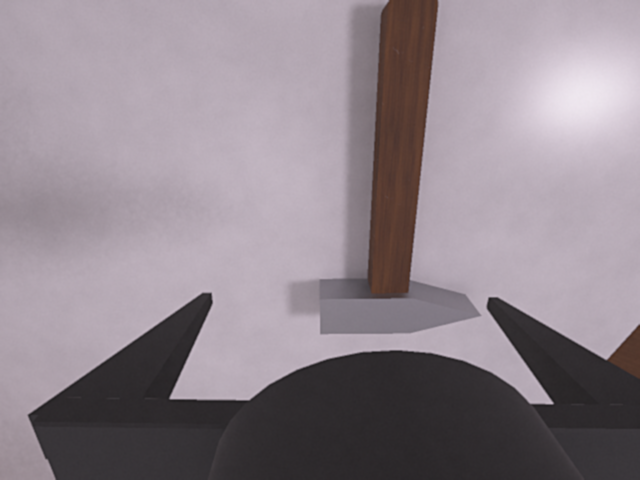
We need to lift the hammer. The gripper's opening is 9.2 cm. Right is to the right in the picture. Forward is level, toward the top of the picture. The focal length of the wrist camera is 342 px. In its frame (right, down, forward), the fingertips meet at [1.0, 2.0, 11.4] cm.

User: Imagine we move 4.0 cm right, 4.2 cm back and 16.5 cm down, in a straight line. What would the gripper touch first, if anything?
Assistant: The table
